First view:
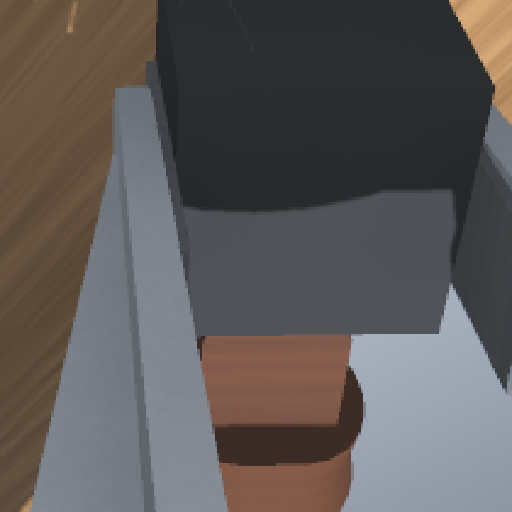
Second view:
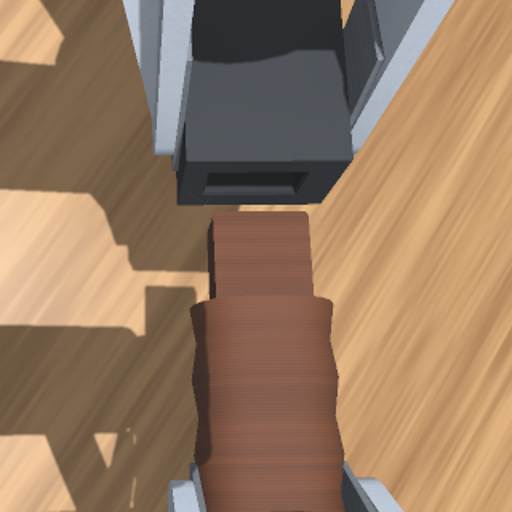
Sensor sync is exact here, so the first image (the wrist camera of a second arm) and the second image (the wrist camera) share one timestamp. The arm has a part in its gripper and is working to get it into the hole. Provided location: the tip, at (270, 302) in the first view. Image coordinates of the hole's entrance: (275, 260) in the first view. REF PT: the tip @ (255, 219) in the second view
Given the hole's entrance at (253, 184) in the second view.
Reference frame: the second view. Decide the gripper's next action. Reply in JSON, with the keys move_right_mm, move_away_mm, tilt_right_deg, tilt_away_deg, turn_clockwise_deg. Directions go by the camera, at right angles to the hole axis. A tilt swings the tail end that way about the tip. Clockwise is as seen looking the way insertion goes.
{"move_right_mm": -0.1, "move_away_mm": 0.0, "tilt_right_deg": 0, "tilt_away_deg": 0, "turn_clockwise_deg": 0}

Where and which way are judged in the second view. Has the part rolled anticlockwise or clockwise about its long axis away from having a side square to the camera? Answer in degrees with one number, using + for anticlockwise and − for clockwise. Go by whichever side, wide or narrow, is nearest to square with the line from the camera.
-12

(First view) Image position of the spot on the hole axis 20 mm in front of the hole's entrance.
(262, 367)

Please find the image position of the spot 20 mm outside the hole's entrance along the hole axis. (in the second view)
(258, 281)

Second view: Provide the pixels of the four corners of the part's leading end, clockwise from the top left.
(215, 211), (305, 211), (293, 227), (209, 228)

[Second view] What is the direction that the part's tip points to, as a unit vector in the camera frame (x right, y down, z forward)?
[-0.01, -0.98, 0.20]

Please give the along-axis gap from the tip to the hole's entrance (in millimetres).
7.5

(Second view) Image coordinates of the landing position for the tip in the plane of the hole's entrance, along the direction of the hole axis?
(253, 184)

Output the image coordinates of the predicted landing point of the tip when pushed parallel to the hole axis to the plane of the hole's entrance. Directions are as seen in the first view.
(275, 260)
